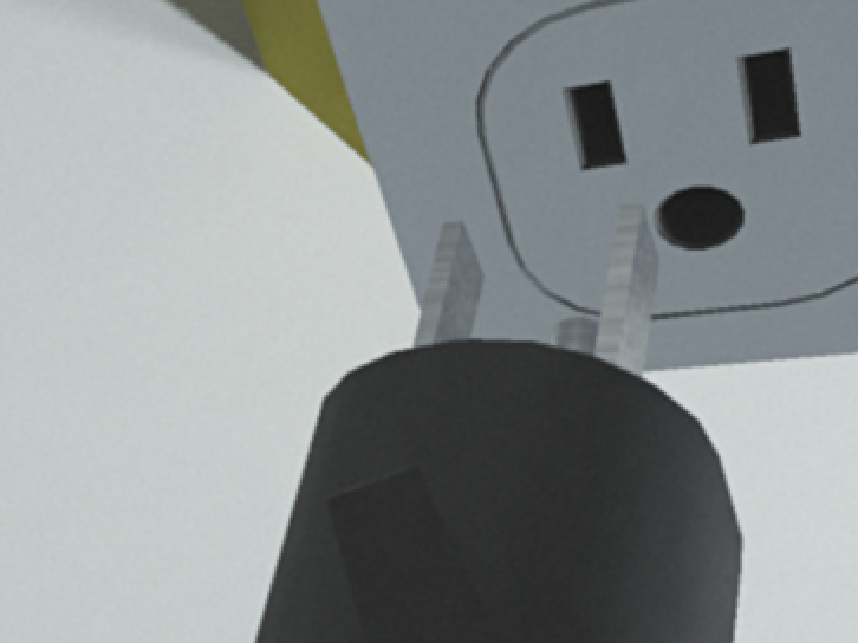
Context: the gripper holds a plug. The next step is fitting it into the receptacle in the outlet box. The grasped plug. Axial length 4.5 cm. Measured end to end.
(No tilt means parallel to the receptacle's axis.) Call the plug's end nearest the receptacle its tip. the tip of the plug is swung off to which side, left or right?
right

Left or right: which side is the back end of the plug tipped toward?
Left

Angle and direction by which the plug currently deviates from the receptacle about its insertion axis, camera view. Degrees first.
2° counterclockwise

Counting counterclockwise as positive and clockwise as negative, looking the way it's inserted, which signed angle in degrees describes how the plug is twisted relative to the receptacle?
2°

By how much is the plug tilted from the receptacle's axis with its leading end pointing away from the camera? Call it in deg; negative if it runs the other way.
-8
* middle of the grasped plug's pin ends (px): [565, 283]
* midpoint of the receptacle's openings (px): [688, 163]
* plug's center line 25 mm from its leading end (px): [513, 555]
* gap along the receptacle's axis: 17 mm
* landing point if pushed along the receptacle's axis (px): [580, 151]
